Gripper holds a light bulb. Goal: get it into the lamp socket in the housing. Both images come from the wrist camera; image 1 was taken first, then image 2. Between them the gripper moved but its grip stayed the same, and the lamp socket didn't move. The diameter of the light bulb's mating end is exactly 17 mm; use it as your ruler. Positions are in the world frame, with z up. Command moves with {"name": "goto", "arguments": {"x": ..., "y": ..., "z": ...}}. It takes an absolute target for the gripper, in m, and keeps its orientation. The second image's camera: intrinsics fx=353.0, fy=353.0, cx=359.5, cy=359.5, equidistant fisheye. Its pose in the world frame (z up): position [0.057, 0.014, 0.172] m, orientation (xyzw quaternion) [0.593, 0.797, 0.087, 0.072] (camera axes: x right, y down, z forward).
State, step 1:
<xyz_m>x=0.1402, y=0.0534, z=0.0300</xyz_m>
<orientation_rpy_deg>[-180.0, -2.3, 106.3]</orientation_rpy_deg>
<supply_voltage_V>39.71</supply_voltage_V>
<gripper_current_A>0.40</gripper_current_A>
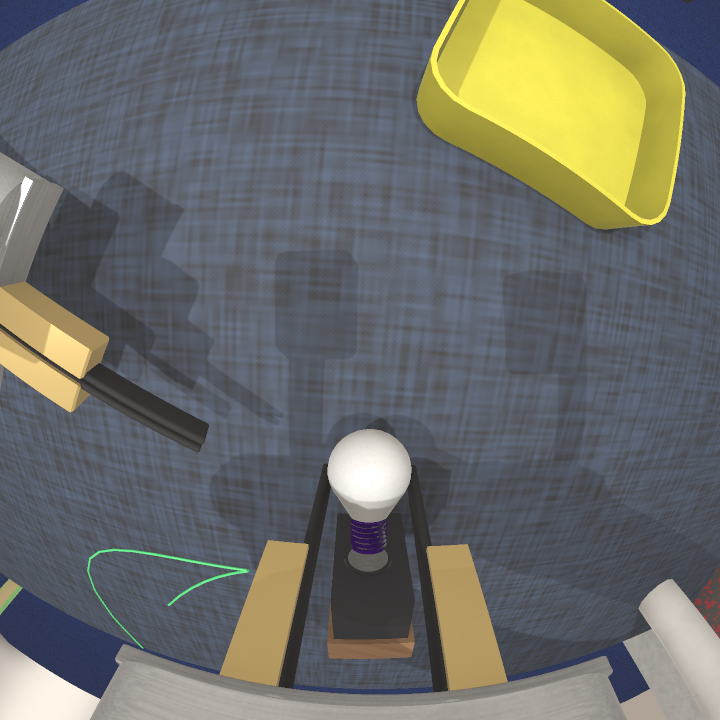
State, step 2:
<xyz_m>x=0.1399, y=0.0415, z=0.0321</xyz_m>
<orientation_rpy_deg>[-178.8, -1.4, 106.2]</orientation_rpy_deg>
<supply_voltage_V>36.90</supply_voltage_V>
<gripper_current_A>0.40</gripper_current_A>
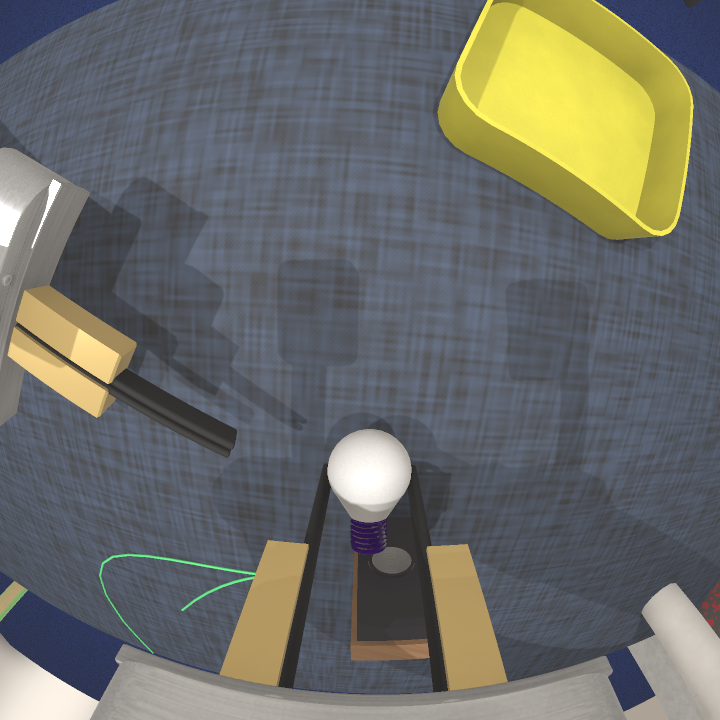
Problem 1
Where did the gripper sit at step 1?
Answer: x=0.1402, y=0.0534, z=0.0300
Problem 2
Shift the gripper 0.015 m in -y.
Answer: {"name": "goto", "arguments": {"x": 0.1399, "y": 0.0265, "z": 0.0321}}
